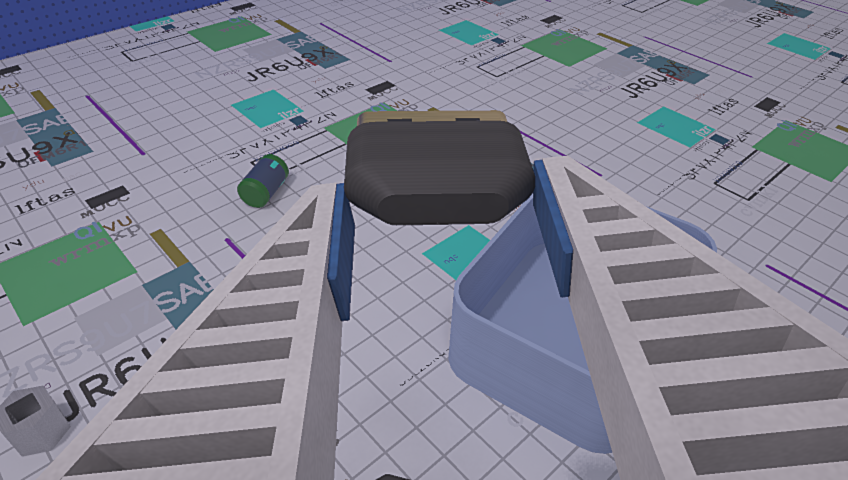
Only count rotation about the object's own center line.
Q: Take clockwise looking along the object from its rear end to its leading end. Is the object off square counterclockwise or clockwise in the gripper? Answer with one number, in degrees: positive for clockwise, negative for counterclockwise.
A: 7

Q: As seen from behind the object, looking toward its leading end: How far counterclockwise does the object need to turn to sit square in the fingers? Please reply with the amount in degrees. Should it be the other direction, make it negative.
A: 7

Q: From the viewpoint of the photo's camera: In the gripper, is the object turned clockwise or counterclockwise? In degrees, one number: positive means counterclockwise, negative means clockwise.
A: -7

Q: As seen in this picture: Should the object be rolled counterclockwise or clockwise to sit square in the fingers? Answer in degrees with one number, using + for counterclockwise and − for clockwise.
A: 7
